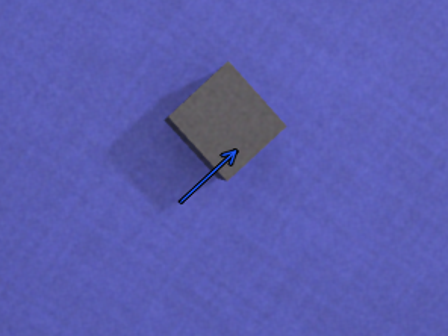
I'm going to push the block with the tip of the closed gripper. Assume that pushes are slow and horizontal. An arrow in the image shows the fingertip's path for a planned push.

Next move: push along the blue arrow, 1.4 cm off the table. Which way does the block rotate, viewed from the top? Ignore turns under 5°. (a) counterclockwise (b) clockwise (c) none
a
